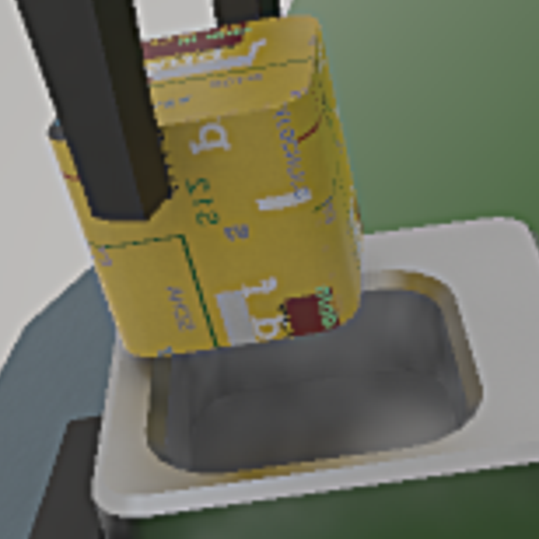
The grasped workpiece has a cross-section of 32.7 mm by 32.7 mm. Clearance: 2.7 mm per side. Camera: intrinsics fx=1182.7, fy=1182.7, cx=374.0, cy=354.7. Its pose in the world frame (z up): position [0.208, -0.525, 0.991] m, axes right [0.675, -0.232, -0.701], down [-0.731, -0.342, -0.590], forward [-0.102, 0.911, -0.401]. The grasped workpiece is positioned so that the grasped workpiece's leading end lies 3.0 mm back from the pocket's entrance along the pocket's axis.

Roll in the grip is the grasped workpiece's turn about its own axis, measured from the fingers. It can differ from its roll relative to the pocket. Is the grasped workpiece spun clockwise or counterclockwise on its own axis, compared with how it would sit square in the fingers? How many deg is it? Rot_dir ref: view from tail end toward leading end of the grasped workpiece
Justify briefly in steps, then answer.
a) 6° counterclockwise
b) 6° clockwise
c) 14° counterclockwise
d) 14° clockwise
Across its leading end, its midline runs from [138, 298] to [361, 264]
Square in the fingers, that would run from [145, 283] to [357, 279]
So it's rolled about 14° counterclockwise
=> c
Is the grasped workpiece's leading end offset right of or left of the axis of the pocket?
left
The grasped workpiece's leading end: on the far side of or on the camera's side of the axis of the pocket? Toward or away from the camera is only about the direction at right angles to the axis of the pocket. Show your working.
Leading end at [248, 281], pocket at [310, 360]
Gap along the axis ≈ 3.0 mm
Pushed straight in, it lands at [251, 299]
Its miss has a component of 69.5 px away from the camera
Scale that way ≈ 3.86 px/mm
Offset = 69.5 / 3.86 = 18.0 mm
=> far side
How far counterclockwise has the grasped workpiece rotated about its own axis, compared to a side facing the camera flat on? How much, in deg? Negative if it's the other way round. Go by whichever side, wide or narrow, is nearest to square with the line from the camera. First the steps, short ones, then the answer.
Across its leading end, its midline runs from [138, 298] to [361, 264]
Square to the camera, that would run from [136, 312] to [358, 251]
So it's rolled about 14° clockwise
=> -14
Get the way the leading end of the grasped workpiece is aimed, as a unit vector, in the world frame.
[-0.53, 0.19, -0.83]
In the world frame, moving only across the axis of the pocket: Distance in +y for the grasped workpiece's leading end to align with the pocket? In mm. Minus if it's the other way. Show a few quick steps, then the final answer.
Move right ≈ 6.5 mm, along [0.78, -0.10, -0.62]
Move away from the camera ≈ -18.0 mm, along [0.21, 0.97, 0.10]
y: 6.5 × -0.1 + -18.0 × 0.97 = -18.1 mm
=> -18.1
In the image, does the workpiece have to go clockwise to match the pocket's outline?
No.
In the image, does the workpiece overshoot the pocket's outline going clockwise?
Yes.
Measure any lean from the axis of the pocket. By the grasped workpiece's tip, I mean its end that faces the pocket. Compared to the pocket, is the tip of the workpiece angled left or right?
Right.
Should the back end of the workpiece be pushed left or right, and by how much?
Right, 5°
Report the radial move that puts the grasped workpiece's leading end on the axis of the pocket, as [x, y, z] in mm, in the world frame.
[1.3, -18.2, -5.8]
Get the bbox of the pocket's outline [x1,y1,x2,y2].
[158, 269, 477, 472]
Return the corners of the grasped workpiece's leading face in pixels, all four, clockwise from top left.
[156, 242], [363, 210], [358, 328], [116, 363]
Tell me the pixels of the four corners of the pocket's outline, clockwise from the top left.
[172, 305], [433, 269], [477, 427], [158, 472]
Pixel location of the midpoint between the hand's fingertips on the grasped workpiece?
[202, 135]
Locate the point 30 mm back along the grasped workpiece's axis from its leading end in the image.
[192, 83]
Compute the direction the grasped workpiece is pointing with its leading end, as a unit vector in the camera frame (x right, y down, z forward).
[0.18, 0.81, 0.56]
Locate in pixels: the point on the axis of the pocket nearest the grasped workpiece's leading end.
[307, 341]
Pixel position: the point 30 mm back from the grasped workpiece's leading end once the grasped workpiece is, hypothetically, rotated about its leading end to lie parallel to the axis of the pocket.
[211, 80]
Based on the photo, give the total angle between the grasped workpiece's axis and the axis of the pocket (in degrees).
5°
